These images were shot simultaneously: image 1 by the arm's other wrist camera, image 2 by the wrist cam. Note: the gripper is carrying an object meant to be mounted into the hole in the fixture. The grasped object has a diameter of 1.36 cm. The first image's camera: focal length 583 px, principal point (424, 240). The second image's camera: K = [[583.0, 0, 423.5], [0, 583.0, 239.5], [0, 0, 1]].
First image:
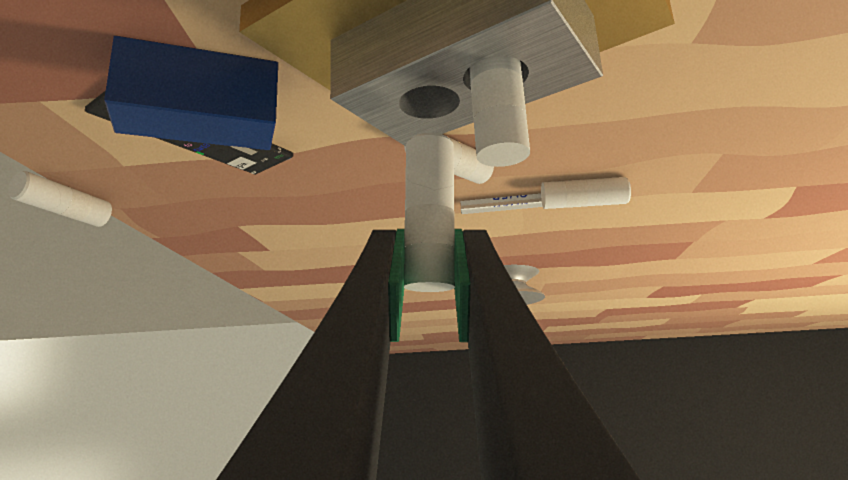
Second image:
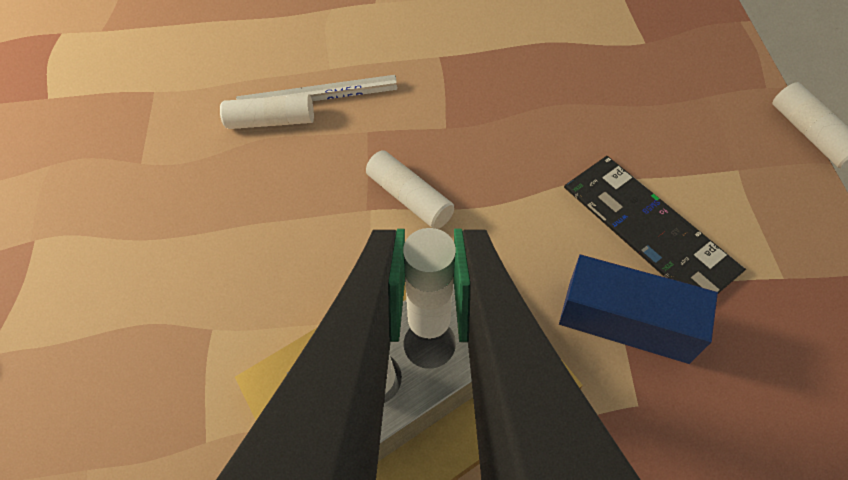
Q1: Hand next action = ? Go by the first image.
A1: Tilt the object's tail end 3 degrees right and 2 degrees to the near side, pivoting on its tip. Move the object 4 mm to the near side. Then slide it straight in.
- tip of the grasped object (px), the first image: (429, 142)
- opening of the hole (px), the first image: (429, 102)
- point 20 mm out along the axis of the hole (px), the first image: (432, 166)
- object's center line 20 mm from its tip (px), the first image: (429, 208)
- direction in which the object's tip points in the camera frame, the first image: [0.01, -0.96, 0.27]
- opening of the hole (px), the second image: (429, 343)
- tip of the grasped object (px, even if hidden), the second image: (429, 319)
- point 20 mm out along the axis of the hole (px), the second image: (426, 319)
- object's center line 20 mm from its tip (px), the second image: (429, 290)
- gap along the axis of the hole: 11 mm
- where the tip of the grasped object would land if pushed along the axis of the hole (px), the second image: (430, 332)
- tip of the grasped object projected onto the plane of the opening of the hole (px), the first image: (428, 109)
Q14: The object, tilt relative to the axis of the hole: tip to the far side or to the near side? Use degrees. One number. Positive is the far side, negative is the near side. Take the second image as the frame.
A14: -2
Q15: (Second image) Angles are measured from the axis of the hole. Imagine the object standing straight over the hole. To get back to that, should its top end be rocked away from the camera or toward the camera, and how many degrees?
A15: Toward the camera, 2 degrees.
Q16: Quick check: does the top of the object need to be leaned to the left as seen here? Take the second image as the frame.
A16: Yes.
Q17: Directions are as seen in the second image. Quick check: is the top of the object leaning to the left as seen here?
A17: No.
